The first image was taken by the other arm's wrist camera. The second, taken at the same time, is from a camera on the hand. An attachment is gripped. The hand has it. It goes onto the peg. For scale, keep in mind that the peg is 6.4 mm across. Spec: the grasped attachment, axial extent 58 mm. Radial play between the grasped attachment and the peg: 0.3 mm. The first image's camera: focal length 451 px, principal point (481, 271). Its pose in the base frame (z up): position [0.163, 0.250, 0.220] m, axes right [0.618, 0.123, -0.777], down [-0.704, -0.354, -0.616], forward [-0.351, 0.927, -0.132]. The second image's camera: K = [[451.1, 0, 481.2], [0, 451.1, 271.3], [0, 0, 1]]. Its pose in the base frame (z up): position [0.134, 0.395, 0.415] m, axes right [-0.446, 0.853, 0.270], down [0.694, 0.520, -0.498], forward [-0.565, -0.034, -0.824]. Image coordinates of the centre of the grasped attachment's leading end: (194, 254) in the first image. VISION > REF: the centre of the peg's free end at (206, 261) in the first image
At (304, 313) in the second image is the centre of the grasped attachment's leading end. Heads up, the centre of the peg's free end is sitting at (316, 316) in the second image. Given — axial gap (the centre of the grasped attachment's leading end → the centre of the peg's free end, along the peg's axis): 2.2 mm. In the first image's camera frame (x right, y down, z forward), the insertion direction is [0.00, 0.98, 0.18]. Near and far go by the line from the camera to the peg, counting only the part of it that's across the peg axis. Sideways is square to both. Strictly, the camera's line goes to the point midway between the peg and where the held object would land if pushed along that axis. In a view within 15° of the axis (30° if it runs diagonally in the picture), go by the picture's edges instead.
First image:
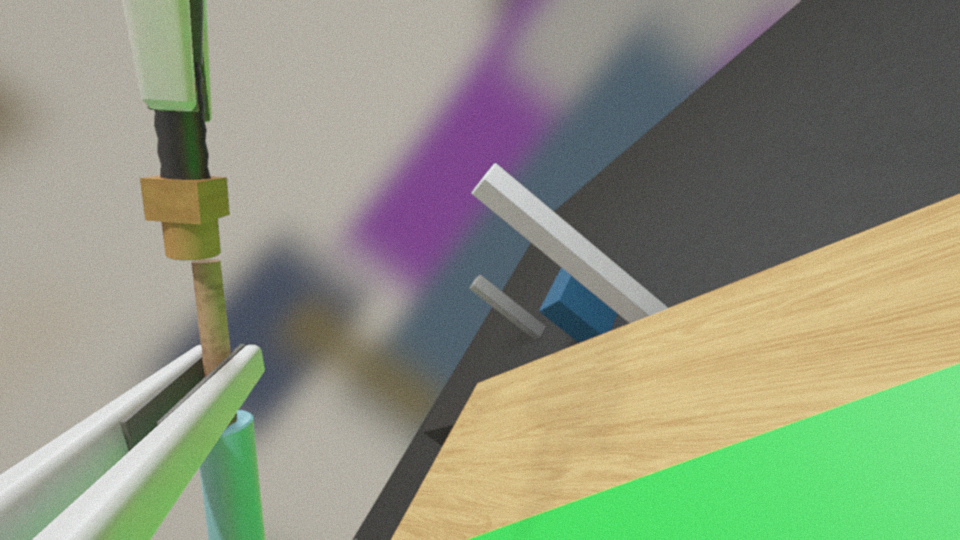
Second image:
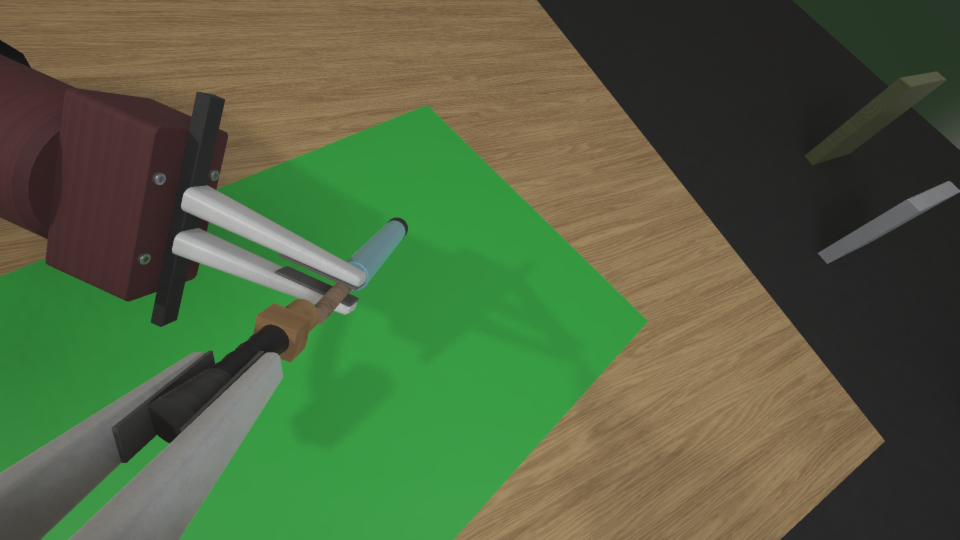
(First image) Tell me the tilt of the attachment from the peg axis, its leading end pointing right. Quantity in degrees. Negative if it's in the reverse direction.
-1

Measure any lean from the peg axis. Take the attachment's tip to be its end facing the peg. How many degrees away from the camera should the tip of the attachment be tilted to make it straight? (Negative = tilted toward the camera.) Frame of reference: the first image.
-7°

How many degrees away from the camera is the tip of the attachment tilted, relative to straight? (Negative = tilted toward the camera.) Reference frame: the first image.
7°

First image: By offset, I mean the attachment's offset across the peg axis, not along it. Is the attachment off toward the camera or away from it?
toward

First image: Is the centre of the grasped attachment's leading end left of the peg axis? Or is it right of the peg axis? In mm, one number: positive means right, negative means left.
-2.4

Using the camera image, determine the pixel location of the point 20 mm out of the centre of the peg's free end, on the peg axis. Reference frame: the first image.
(196, 180)

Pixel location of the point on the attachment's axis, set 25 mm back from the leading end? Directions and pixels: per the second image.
(261, 349)

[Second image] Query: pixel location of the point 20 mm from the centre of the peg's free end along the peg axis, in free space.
(293, 342)

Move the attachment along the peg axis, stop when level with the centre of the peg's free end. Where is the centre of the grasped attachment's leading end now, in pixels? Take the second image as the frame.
(306, 311)

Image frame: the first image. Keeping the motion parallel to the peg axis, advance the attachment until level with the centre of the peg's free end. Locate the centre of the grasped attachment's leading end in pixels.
(195, 263)
